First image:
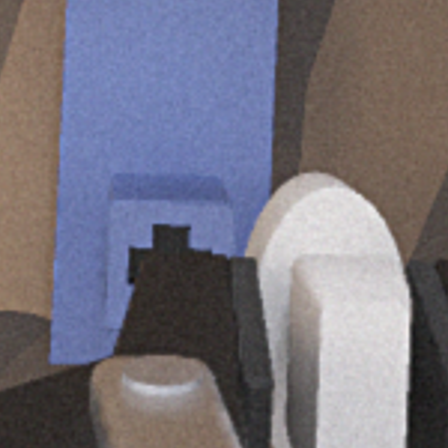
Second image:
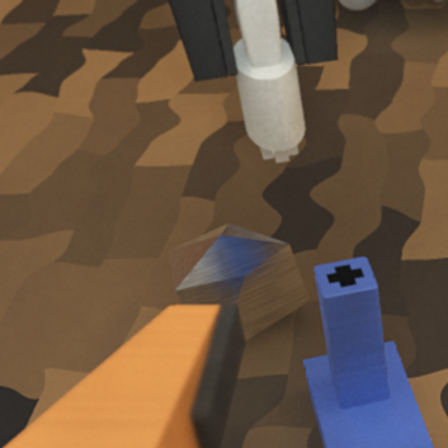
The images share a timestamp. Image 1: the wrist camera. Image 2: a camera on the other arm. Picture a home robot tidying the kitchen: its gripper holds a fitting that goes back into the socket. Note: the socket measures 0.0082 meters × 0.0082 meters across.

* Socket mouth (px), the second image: (345, 275)
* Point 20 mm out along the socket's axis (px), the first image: (174, 294)
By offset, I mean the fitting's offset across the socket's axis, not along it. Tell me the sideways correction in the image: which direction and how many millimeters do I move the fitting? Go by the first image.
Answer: Left, 10.2 mm
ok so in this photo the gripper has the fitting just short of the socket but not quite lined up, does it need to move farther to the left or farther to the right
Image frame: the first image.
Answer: farther to the left
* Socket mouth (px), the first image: (169, 267)
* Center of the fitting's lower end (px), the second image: (280, 153)
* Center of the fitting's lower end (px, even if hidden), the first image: (304, 294)
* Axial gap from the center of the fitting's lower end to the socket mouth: 34.8 mm
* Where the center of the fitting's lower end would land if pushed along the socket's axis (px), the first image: (273, 247)
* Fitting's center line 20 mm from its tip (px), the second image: (264, 60)
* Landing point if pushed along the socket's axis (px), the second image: (303, 289)
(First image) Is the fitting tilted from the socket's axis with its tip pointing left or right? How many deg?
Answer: 0°
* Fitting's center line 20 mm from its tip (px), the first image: (327, 331)
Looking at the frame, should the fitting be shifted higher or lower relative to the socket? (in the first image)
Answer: Lower
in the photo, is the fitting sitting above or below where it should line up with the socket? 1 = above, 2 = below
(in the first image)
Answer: 1
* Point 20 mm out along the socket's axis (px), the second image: (335, 201)
